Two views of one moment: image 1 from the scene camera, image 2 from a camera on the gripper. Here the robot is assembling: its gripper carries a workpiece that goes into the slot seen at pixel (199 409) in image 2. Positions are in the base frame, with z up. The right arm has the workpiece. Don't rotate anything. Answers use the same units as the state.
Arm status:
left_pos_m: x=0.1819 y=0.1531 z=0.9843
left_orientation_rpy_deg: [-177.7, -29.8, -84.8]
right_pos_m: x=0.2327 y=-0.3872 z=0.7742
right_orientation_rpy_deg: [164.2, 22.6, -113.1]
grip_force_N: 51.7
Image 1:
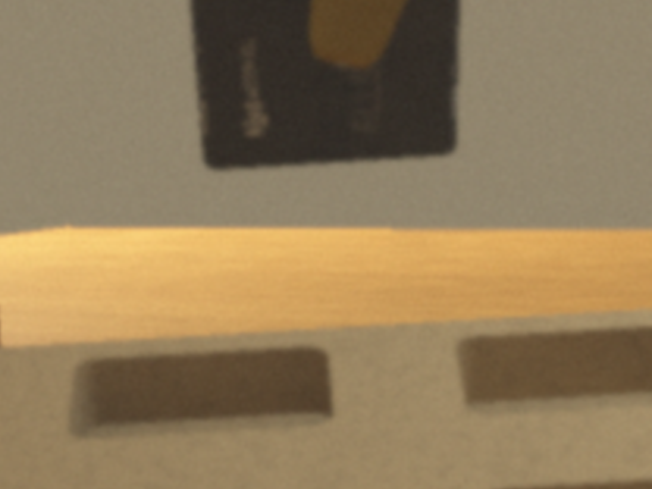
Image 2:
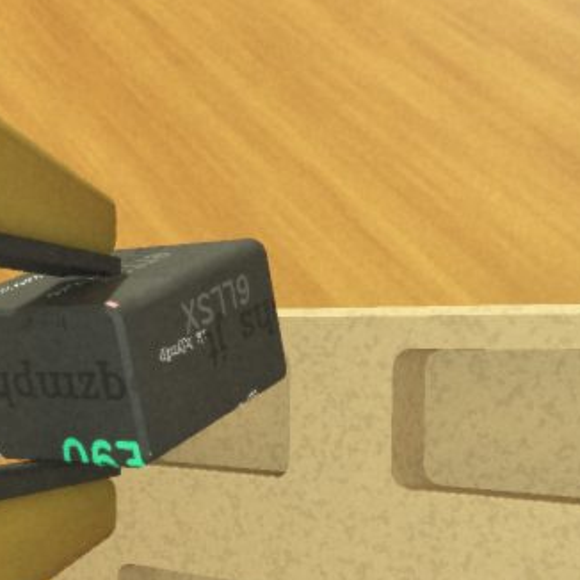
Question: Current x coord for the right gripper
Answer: 0.2327 m
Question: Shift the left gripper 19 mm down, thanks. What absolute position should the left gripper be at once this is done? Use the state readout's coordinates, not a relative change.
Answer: x=0.1819 y=0.1531 z=0.9653
